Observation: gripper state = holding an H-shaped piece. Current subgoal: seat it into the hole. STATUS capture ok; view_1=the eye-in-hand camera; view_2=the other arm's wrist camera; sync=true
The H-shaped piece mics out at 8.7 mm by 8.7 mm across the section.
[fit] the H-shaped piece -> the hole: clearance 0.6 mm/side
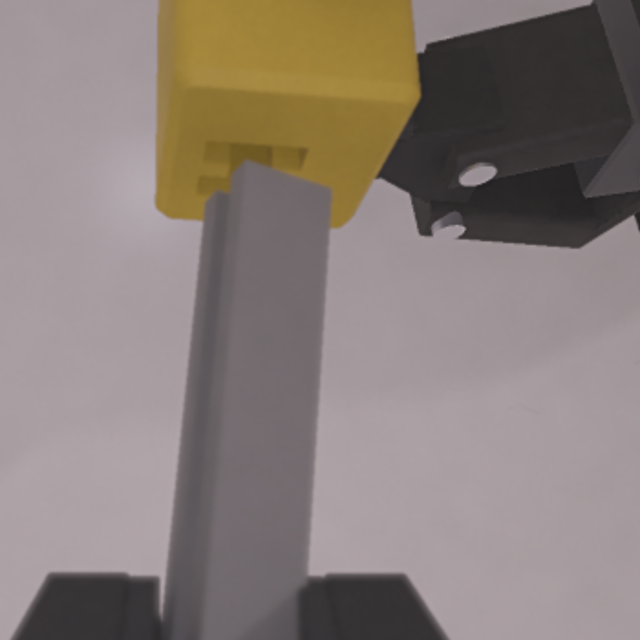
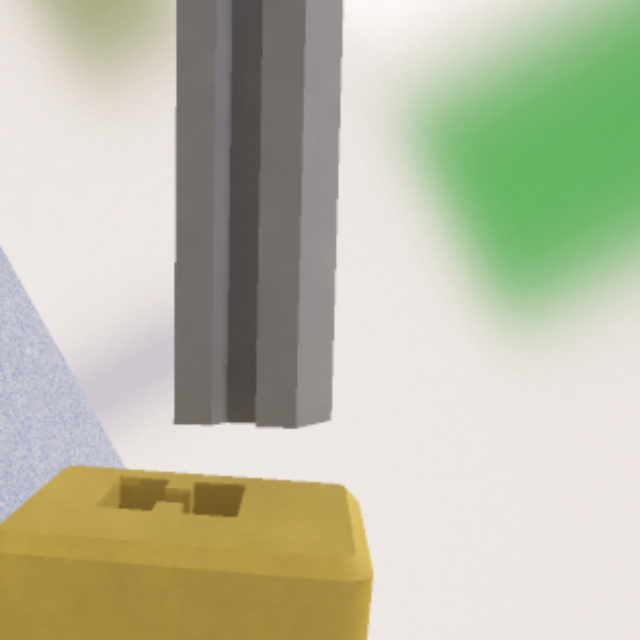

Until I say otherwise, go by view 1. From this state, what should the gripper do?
Swing the H-shaped piece's rear end 6 deg to the right, pivoting on its tip. Turn it 17 deg anticlockwise, as seen from its rear end. Shift the H-shaped piece 1.6 mm to the left and 5.4 mm away from the viewer. Then push it straight in.

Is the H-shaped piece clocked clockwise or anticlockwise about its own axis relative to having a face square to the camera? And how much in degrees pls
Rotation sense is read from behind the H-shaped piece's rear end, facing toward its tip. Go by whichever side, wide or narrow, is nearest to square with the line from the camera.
25 deg clockwise
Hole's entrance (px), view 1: [249, 173]
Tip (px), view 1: [266, 195]
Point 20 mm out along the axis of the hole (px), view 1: [253, 359]
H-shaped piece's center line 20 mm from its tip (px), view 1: [249, 401]
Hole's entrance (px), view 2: [174, 495]
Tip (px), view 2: [254, 422]
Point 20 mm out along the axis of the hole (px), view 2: [186, 213]
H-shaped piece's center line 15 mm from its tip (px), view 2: [258, 204]
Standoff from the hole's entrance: 5.9 mm
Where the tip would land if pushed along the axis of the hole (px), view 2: [249, 502]
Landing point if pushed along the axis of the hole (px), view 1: [265, 140]

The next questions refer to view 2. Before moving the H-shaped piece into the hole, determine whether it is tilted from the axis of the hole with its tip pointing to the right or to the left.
Right

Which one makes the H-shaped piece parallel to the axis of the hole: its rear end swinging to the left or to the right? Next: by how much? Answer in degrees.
2 deg right
